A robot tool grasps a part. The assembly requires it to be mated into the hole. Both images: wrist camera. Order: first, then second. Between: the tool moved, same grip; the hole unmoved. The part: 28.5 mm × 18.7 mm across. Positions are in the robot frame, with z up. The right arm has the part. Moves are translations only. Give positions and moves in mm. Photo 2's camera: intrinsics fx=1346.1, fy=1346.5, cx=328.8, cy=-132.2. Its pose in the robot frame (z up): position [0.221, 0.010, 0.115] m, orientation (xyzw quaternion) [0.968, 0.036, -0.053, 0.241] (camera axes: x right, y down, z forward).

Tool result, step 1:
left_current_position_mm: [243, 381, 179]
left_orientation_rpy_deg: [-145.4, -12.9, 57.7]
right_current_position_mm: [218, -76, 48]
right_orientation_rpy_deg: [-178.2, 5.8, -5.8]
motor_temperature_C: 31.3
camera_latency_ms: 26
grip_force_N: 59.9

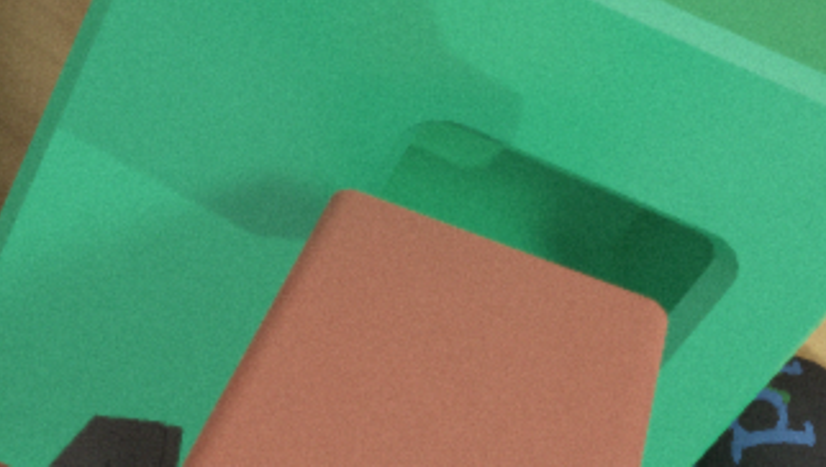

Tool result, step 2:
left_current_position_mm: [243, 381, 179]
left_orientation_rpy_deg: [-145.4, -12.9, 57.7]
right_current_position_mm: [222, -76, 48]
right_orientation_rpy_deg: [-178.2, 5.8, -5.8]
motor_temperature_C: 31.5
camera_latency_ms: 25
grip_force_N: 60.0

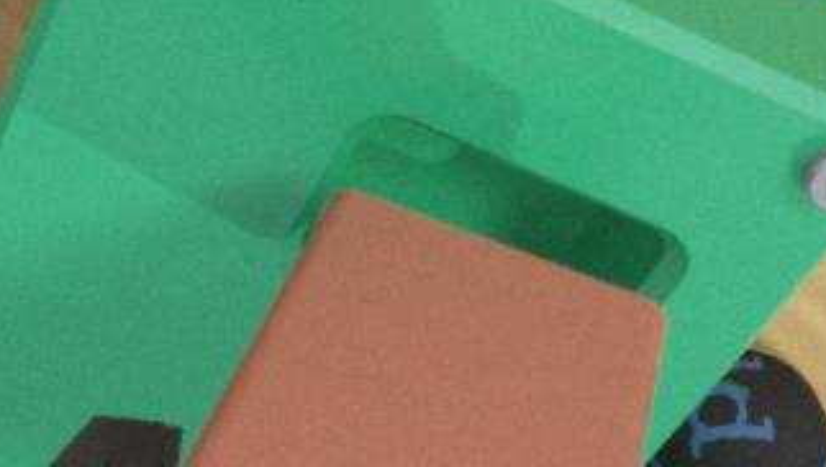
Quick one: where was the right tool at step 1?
[218, -76, 48]

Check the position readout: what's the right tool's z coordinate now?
48 mm

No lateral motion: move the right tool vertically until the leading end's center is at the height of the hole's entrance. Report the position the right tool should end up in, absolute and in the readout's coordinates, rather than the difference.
[222, -76, 37]
